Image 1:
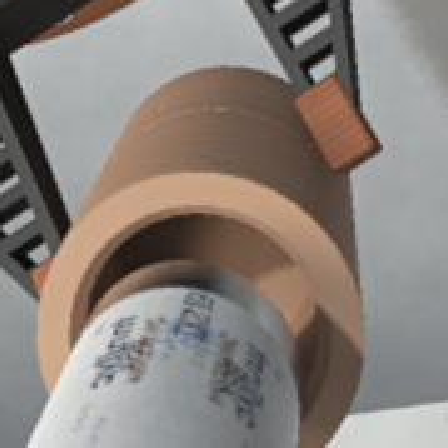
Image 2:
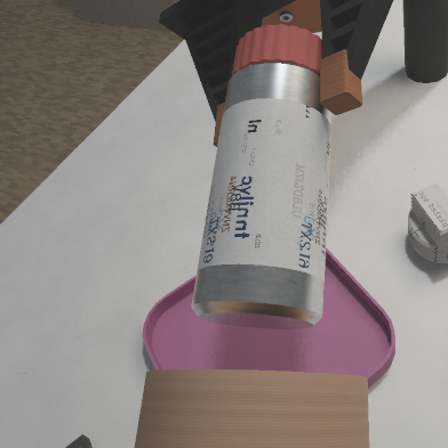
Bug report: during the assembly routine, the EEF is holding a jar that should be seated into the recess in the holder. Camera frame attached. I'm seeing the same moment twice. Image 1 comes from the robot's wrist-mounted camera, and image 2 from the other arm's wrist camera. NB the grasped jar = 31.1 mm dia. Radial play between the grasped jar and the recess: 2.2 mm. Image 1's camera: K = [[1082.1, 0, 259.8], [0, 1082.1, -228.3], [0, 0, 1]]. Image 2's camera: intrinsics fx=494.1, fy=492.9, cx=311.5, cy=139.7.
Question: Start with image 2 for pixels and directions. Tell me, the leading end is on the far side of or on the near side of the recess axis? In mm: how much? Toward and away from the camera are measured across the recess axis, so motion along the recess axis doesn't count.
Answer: 1.6 mm to the near side
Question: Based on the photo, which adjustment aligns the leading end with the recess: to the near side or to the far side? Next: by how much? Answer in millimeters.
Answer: 1.6 mm to the far side
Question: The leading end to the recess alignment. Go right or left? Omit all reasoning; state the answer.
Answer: right
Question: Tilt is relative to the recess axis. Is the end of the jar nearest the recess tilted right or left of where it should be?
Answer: left
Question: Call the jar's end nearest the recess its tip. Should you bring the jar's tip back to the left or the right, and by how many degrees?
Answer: The right, 2°
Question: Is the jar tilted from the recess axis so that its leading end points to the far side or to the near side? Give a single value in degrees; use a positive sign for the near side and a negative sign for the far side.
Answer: -1
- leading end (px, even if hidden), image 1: [191, 364]
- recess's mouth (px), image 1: [199, 337]
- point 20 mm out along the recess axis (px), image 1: [183, 416]
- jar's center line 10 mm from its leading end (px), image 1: [179, 407]
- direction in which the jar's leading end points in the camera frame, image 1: [0.09, -0.01, 1.00]
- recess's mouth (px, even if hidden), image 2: [258, 375]
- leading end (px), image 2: [256, 321]
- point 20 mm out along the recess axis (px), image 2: [264, 286]
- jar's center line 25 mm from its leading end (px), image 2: [267, 220]
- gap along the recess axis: 11.5 mm
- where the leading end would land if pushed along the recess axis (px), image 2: [252, 375]
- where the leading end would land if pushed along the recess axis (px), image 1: [199, 322]
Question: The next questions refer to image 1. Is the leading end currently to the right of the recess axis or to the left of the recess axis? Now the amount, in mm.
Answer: 0.4 mm left
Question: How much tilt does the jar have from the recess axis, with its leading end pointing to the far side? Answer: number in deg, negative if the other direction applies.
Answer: -1
